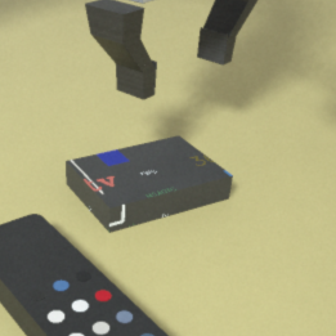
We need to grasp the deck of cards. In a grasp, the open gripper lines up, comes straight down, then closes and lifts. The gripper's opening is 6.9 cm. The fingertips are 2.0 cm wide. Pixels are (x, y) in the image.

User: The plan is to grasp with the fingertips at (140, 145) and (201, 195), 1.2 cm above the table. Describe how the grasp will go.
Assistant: It's held firmly, and lifts cleanly.
